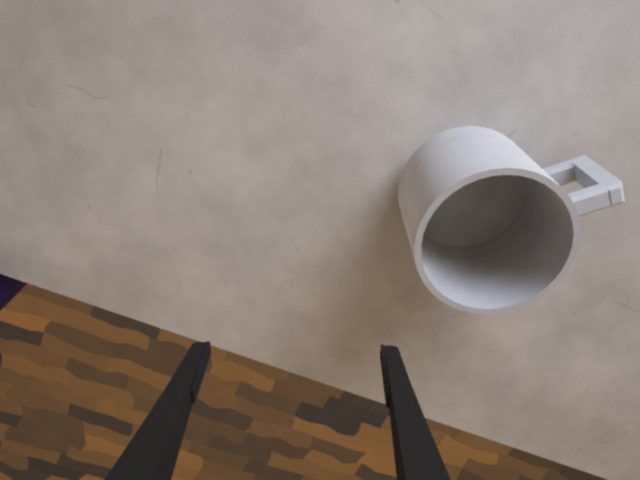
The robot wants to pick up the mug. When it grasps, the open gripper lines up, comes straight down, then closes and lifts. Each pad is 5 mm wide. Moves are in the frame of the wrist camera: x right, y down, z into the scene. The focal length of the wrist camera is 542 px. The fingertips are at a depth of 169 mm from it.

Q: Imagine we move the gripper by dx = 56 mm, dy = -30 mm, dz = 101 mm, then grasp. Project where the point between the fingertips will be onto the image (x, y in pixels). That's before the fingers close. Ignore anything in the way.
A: (416, 247)

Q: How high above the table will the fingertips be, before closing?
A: 85 mm

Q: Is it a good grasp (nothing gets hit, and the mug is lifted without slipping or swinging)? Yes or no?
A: No

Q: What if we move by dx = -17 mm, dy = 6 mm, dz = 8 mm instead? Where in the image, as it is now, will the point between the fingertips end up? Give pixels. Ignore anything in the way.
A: (243, 362)

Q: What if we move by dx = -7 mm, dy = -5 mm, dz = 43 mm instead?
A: (283, 314)

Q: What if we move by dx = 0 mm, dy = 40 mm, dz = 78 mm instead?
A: (303, 402)

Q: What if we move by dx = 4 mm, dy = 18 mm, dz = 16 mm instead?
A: (309, 392)

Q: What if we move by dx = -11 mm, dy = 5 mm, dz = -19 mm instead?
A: (252, 378)

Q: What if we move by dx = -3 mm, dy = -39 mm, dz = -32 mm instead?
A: (277, 219)

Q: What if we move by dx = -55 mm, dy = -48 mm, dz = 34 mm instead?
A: (152, 203)
